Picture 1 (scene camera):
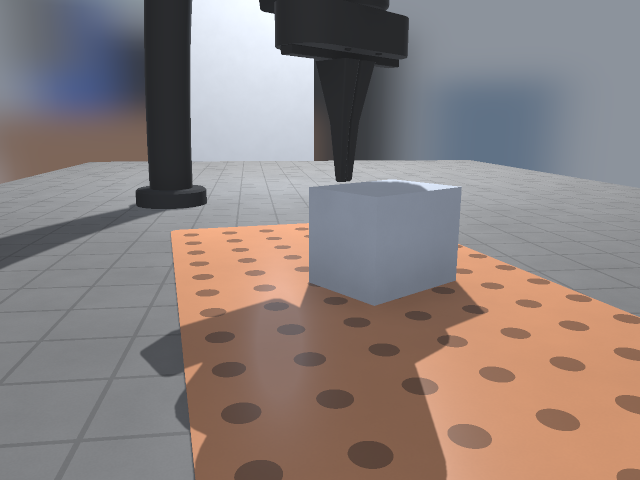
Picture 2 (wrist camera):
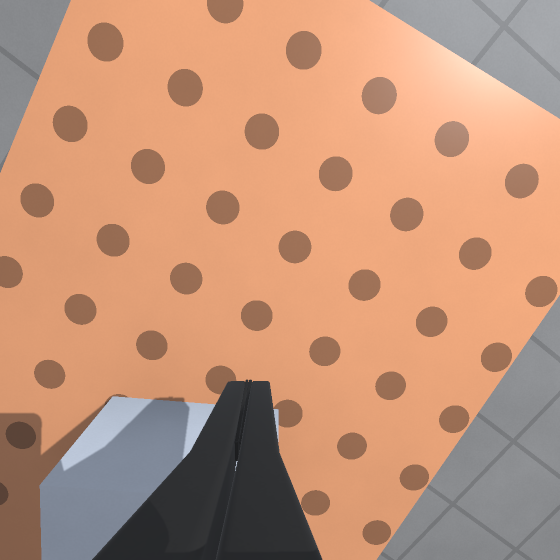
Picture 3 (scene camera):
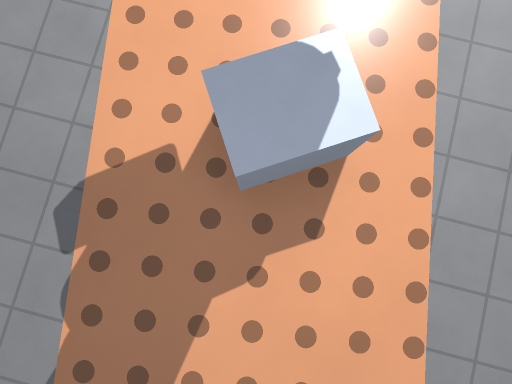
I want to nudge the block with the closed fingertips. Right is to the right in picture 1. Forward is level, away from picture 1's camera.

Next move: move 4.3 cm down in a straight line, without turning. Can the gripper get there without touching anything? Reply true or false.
true
